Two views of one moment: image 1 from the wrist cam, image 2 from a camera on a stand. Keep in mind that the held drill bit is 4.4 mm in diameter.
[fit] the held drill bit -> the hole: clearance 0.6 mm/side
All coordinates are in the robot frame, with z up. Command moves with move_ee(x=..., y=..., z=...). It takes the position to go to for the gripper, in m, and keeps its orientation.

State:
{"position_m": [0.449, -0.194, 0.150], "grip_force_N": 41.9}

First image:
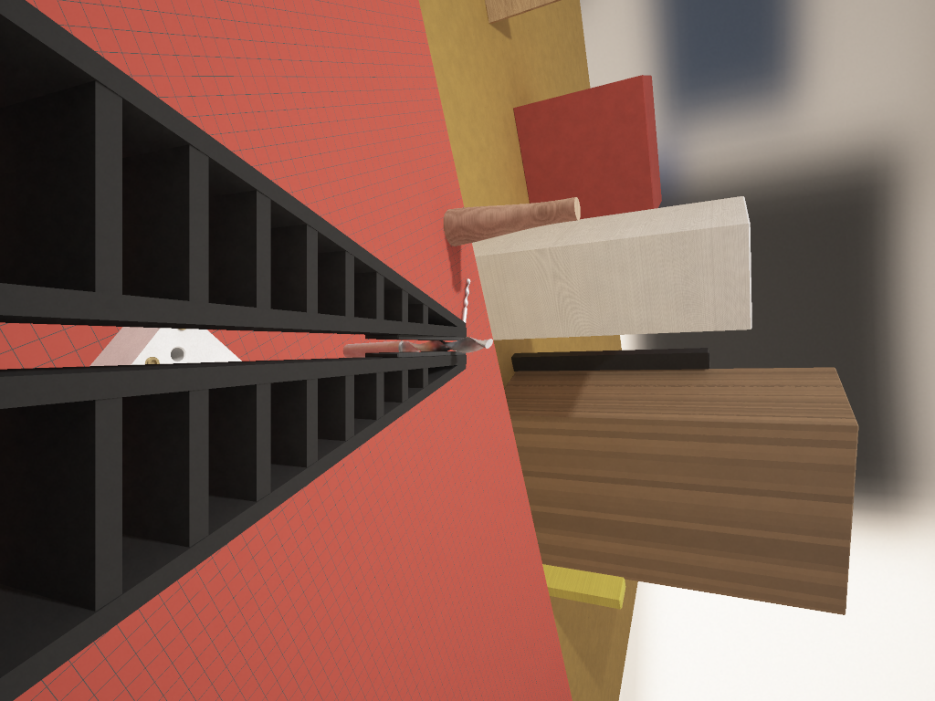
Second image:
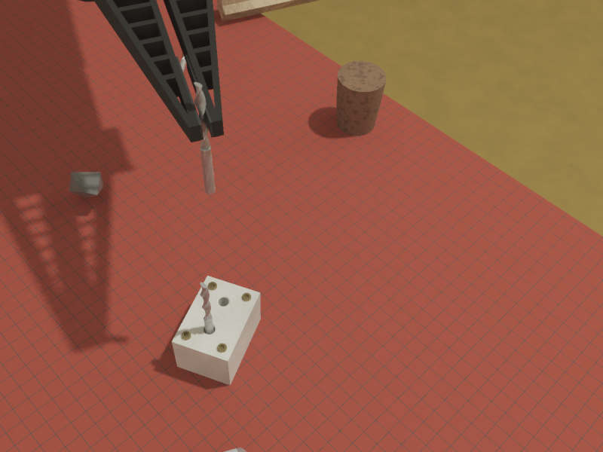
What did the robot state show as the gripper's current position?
[0.449, -0.194, 0.150]
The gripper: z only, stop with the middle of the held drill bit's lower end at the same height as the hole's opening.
move_ee(x=0.449, y=-0.194, z=0.064)
